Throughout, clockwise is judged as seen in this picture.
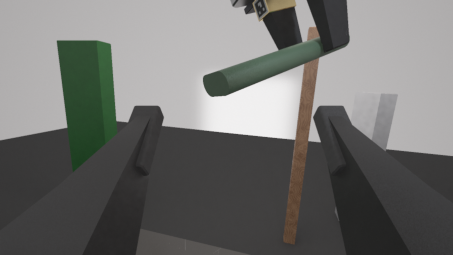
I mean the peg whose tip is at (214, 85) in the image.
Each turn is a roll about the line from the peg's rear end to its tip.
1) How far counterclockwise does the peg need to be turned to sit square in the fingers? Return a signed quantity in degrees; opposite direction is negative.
8.0
